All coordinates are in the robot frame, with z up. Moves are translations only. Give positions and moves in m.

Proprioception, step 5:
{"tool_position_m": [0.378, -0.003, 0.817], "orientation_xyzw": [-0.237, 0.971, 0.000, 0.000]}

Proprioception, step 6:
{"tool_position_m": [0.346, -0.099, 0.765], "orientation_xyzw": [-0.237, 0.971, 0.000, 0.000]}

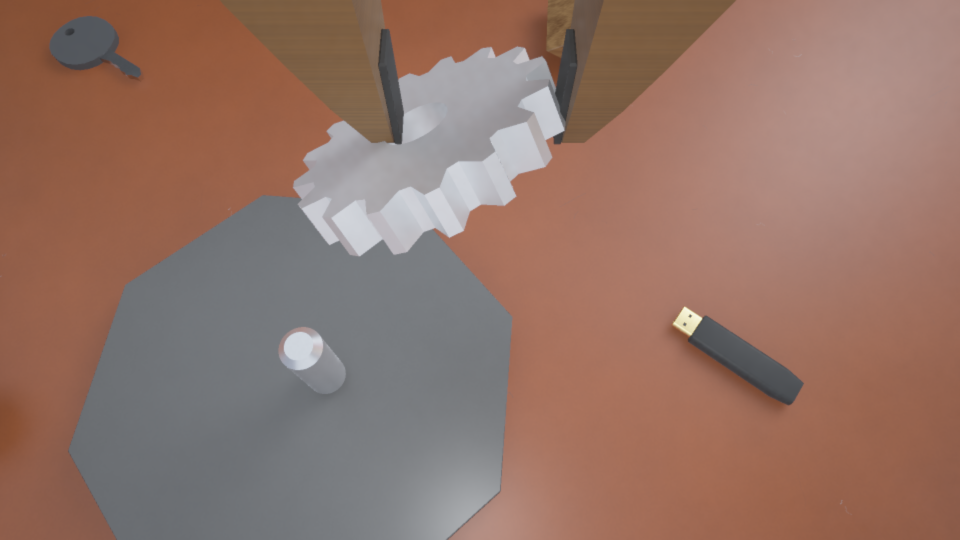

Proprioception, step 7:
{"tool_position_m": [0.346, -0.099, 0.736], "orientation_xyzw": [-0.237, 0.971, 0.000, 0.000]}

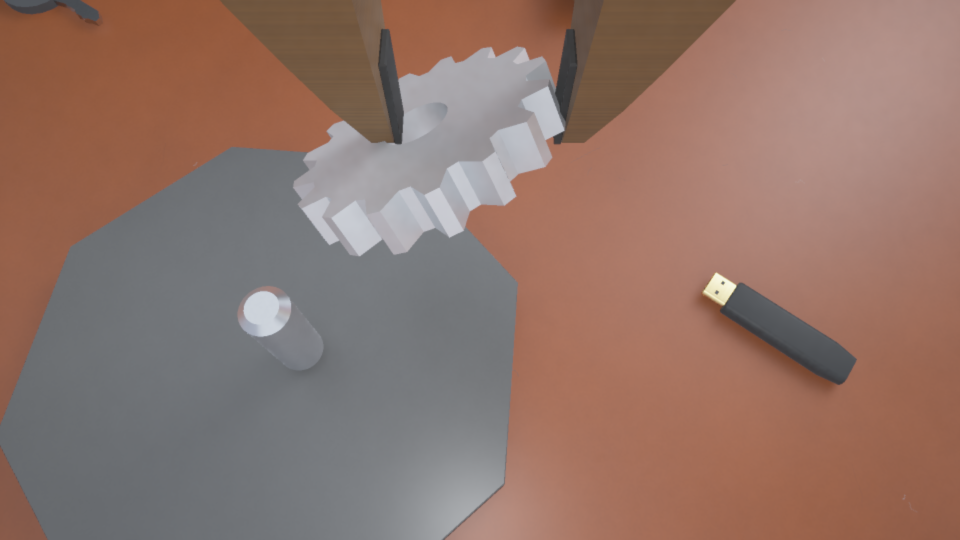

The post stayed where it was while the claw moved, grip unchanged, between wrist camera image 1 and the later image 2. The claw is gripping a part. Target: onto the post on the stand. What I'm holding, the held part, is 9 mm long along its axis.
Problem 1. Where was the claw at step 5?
[0.378, -0.003, 0.817]
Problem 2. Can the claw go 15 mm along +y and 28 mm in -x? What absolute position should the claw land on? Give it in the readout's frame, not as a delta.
[0.318, -0.084, 0.736]
